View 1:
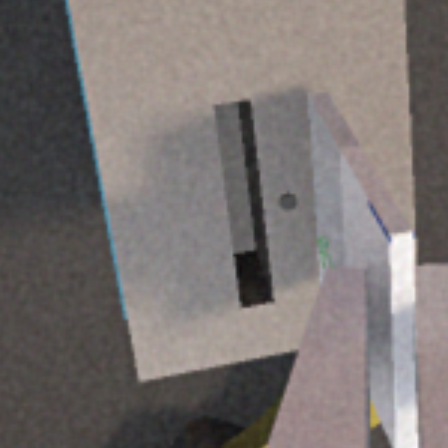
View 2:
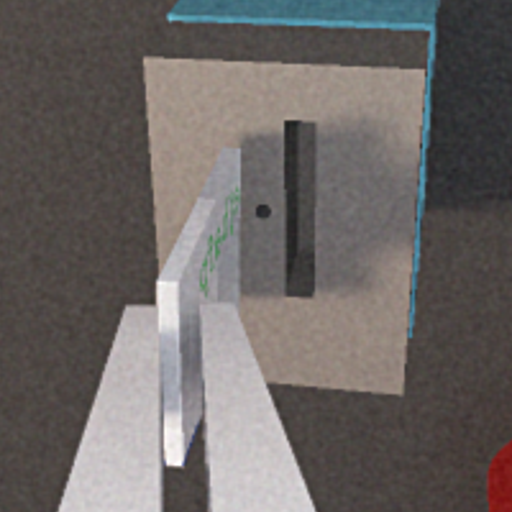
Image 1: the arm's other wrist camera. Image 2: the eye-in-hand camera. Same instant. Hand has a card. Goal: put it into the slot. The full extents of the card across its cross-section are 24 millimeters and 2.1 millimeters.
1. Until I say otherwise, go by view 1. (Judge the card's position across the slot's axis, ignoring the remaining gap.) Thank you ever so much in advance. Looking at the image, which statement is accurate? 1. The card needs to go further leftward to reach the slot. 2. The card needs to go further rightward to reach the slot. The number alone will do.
1
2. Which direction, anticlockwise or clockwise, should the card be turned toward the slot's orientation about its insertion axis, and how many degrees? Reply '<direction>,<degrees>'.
anticlockwise,2
